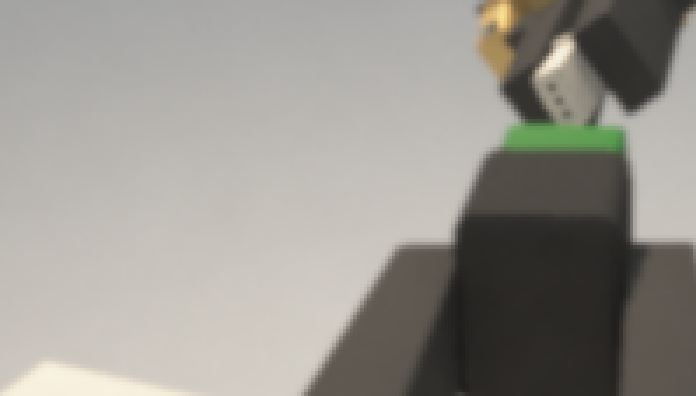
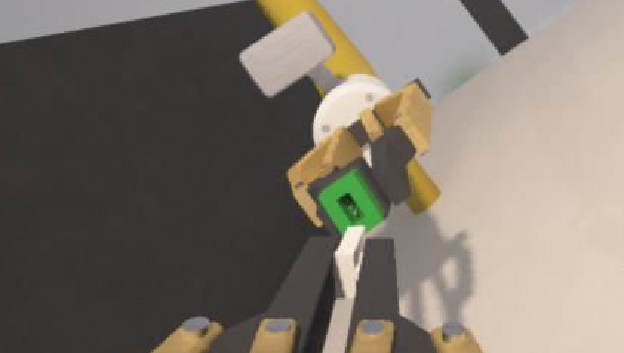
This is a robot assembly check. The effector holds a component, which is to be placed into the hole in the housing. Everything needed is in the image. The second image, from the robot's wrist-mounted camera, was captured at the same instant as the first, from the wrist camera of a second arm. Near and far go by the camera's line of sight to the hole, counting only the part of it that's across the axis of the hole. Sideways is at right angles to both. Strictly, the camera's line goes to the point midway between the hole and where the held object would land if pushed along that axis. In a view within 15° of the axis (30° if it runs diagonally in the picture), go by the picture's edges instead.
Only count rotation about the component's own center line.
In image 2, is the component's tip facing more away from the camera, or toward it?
Away
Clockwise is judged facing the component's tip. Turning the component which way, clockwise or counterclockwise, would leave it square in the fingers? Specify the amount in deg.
Counterclockwise, 6 degrees
